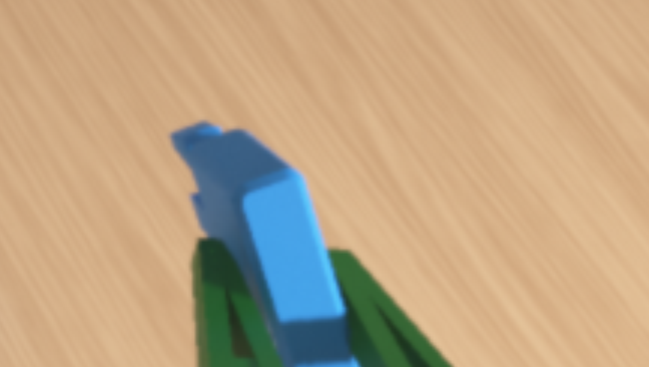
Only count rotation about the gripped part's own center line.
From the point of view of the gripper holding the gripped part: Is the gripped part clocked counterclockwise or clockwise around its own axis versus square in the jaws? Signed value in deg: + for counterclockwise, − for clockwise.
26.4

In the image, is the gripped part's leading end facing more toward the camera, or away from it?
away

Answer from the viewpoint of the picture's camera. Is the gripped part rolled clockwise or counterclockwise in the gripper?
counterclockwise

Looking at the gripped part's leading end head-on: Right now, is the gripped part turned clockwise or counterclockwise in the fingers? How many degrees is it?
clockwise, 26.4 deg
